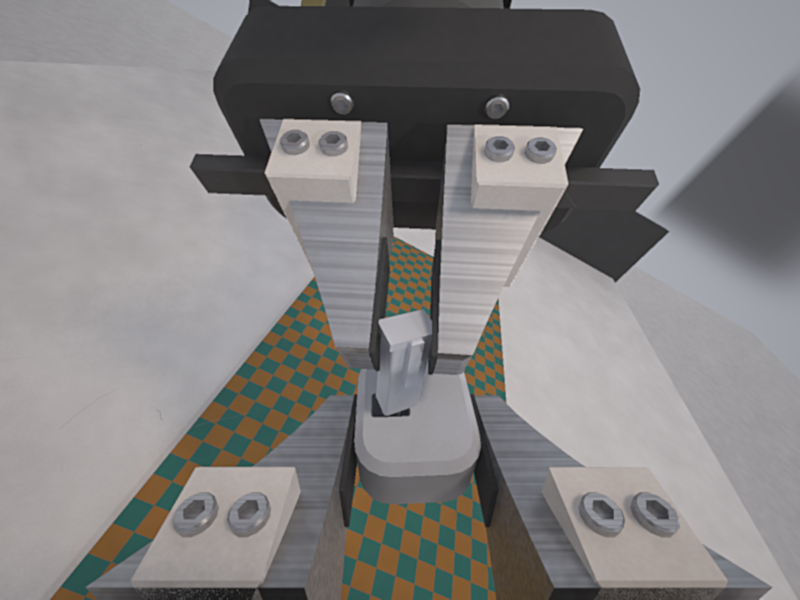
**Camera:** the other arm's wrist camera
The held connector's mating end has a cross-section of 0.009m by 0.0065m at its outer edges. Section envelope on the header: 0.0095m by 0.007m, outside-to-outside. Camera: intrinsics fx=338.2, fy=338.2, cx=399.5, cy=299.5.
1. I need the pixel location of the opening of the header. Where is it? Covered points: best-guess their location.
[390, 404]
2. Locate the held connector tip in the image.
[396, 400]
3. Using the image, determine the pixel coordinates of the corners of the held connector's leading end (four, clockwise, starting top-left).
[375, 394], [407, 384], [418, 405], [384, 417]
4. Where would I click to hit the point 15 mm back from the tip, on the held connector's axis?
[402, 361]
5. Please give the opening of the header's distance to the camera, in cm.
8.8 cm
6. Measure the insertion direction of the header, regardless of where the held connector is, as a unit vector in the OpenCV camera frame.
[-0.01, 0.79, 0.62]
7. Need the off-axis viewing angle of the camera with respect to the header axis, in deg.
35
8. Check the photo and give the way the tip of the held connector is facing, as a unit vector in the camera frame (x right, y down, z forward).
[-0.09, 0.76, 0.65]
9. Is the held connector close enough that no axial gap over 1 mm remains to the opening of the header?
Yes
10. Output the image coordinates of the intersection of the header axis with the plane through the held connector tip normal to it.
[390, 403]
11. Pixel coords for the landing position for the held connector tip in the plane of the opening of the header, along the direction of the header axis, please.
[396, 401]
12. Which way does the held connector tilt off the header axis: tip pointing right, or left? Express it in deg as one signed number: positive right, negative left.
-5
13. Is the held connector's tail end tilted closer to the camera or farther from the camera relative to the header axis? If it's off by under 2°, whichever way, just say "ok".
Closer
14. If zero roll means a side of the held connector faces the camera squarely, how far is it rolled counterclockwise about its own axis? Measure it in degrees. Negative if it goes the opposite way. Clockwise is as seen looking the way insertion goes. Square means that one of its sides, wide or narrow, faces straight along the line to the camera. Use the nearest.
+31
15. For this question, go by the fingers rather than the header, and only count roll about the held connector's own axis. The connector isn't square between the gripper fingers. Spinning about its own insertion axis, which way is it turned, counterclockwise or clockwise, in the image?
counterclockwise
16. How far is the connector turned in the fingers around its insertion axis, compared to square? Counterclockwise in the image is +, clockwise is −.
28°
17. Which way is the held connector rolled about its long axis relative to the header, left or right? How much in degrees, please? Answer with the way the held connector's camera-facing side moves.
21° right
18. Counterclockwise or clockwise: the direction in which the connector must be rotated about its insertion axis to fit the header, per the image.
clockwise
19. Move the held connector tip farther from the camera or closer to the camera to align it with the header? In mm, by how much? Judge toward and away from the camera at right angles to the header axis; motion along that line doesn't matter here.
0.9 mm closer
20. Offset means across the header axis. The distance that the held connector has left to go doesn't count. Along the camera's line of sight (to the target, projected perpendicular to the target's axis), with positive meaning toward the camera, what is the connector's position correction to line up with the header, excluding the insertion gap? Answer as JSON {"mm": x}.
{"mm": 0.9}
